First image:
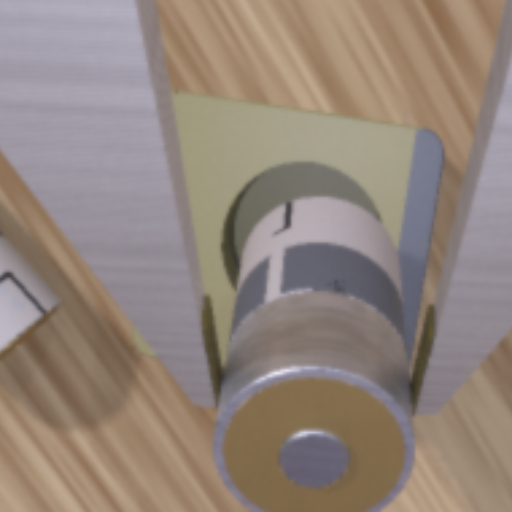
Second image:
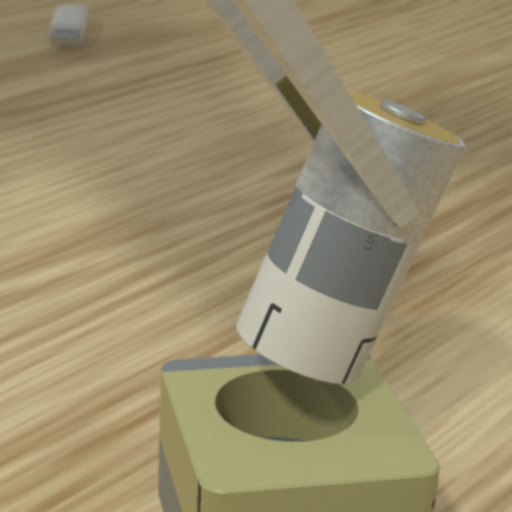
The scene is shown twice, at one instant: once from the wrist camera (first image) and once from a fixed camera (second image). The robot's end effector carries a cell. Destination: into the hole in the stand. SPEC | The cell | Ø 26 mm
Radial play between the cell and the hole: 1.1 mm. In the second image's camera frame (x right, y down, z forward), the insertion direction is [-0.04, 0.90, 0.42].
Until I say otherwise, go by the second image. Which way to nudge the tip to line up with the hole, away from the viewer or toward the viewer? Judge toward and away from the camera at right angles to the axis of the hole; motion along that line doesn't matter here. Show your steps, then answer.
Tip at (297, 351), hole at (286, 404)
Gap along the axis ≈ 9.7 mm
Pushed straight in, it lands at (294, 394)
Its miss has a component of 9.9 px away from the viewer
Scale that way ≈ 2.5 px/mm
Offset = 9.9 / 2.5 = 4.0 mm
So: toward

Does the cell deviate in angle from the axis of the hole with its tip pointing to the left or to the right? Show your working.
Tip at (297, 351)
50 mm back along its center line: (401, 116)
If it were straight, that would be at (314, 105)
The difference has a component of 88.9 px to the right
At about 5.5 px/mm, that's 88.9 / 5.5 = 16.2 mm
Its back end leans asin(16.2 / 50) = 19° that way, so its tip points to the left
So: left

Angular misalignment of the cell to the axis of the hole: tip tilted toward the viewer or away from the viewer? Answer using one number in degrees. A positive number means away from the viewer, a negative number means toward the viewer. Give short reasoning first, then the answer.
If it were straight, the cell would be seen about 63° from end-on
It's seen about 72° from end-on
Its back end leans 72 - 63 = 9° away from the viewer, so its tip points toward the viewer
So: -9

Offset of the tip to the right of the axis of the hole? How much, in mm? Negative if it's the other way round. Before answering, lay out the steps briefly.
Tip at (297, 351), hole at (286, 404)
Gap along the axis ≈ 9.7 mm
Pushed straight in, it lands at (294, 394)
Its miss has a component of 6.8 px to the right
Scale that way ≈ 5.07 px/mm
Offset = 6.8 / 5.07 = 1.3 mm
So: 1.3
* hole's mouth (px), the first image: (303, 247)
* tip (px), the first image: (320, 271)
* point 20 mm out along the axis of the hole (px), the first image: (299, 260)
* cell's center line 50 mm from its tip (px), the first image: (314, 455)
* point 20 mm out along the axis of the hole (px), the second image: (292, 312)
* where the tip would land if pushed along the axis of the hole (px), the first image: (321, 264)

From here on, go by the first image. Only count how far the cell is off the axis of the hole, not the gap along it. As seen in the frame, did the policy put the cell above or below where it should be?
Below

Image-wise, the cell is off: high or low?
Low
